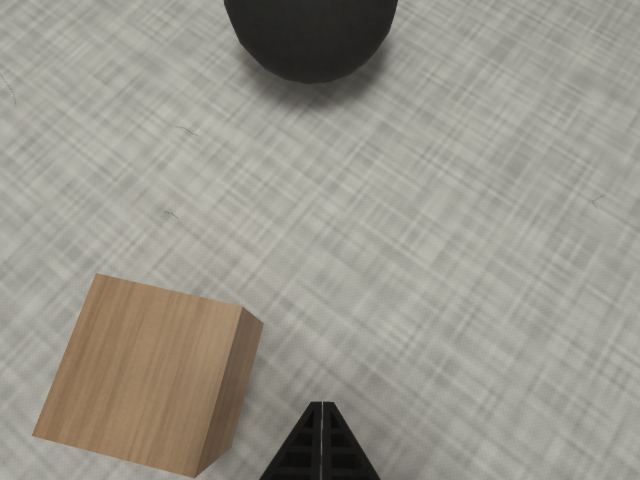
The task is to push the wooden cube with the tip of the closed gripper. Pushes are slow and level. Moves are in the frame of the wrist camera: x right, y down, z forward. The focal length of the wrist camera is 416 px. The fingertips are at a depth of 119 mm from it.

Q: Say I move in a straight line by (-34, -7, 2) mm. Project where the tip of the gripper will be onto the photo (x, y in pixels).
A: (204, 383)

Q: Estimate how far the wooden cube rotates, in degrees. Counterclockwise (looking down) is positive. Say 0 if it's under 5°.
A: 0
